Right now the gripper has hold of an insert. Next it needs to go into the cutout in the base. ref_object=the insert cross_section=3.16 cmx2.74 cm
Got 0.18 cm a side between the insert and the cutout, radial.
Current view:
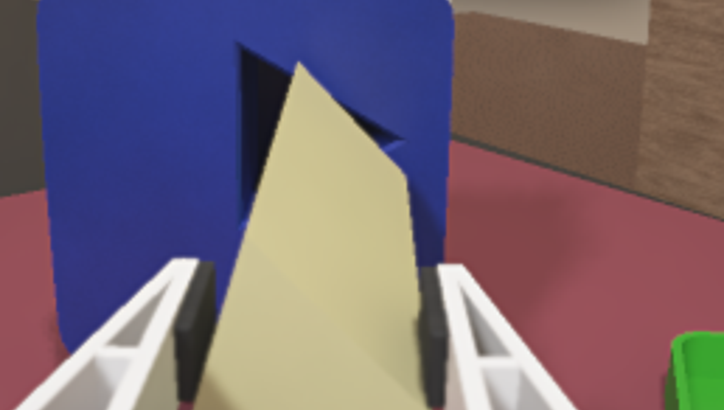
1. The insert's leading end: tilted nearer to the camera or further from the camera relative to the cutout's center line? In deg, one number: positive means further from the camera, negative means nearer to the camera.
-1
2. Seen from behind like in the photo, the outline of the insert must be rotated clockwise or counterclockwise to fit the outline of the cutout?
counterclockwise
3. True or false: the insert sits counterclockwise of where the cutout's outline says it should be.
False.
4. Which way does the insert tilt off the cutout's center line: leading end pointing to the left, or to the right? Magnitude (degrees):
0°
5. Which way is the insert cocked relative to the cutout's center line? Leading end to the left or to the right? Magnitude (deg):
0°
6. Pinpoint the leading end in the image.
(318, 149)
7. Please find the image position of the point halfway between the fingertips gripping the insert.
(317, 298)
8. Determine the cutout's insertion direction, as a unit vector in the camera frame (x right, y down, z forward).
[0.00, -0.23, 0.97]
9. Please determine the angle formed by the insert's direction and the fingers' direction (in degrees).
1°
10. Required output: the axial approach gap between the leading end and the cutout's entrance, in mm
7 mm
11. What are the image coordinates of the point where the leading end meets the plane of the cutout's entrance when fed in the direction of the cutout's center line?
(320, 139)
